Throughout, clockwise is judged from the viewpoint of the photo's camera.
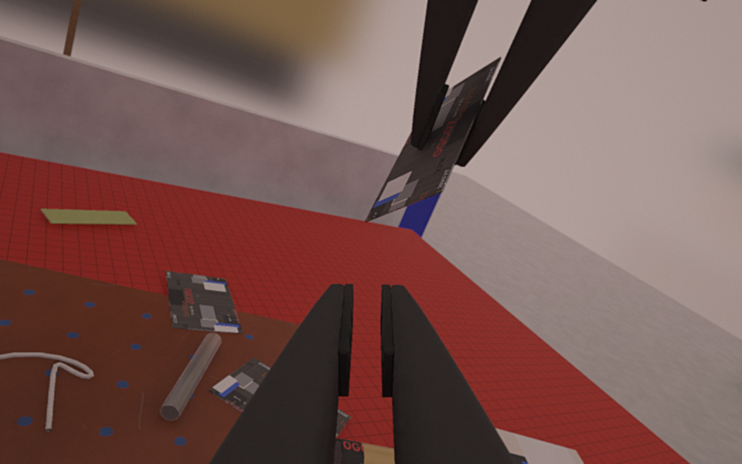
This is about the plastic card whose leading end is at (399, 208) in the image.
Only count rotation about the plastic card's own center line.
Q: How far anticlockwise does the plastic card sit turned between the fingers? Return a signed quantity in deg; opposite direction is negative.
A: -30

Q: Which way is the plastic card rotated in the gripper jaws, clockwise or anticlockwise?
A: Clockwise
